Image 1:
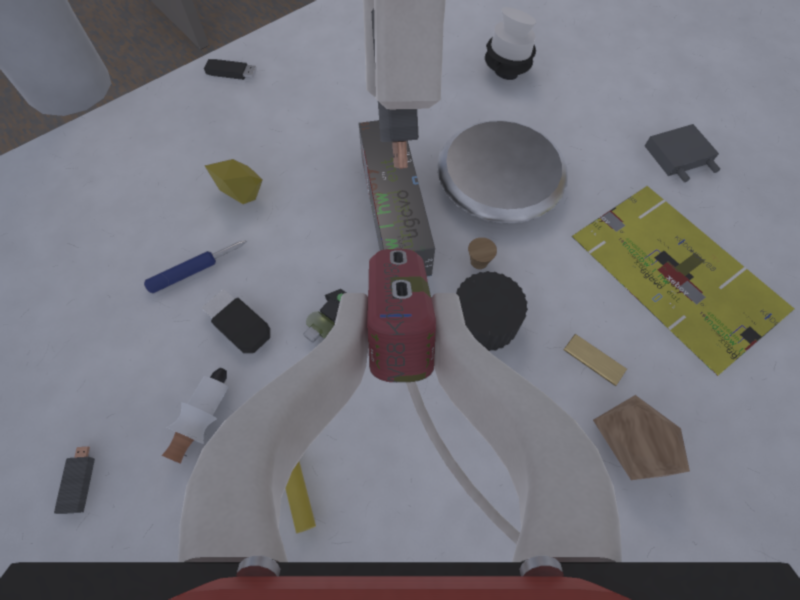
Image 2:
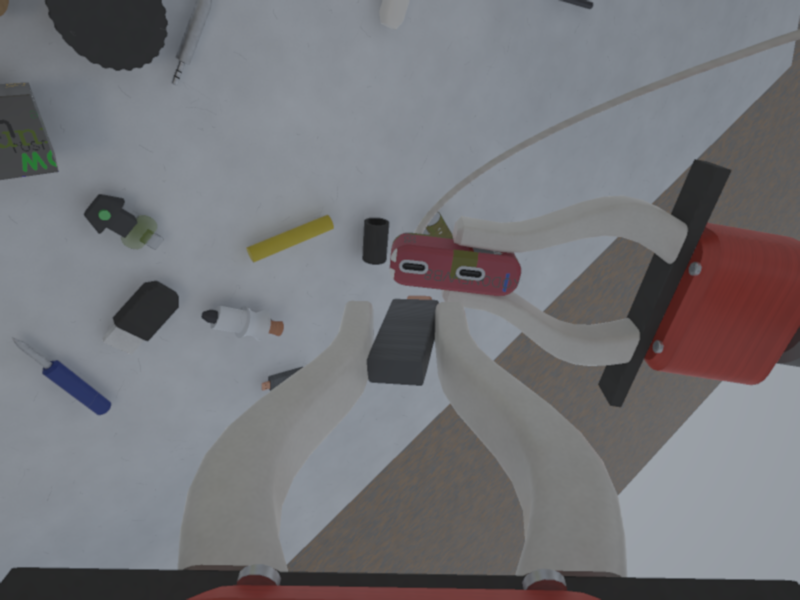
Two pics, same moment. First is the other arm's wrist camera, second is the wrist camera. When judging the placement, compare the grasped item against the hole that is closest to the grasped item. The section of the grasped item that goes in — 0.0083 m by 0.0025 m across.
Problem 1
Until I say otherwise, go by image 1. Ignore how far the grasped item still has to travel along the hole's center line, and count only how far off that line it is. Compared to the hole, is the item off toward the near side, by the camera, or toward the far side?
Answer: Toward the near side, 1 mm.
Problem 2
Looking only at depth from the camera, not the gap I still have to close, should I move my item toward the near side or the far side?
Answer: Toward the far side.
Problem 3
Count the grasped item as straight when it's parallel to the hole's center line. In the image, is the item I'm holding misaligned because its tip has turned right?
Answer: Yes
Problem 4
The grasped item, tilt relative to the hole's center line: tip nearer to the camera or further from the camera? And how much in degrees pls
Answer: nearer, 10.0°
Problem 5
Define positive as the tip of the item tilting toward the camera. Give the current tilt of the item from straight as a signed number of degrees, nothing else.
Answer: 10.0
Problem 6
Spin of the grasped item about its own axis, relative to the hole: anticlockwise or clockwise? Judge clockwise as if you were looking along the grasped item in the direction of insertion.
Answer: anticlockwise
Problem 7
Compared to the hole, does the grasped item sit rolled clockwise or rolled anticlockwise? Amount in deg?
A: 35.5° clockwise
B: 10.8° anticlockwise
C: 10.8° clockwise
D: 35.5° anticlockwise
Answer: B
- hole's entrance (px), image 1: [398, 257]
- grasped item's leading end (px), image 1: [400, 167]
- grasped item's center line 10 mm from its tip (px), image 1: [398, 129]
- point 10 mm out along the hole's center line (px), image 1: [398, 226]
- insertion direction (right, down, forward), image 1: [0.00, 0.88, 0.47]
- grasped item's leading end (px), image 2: [419, 298]
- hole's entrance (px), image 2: [413, 266]
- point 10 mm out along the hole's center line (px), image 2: [414, 277]
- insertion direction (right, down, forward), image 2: [0.01, -0.45, 0.89]
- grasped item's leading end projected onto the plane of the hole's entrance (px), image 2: [418, 265]
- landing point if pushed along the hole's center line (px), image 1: [400, 259]
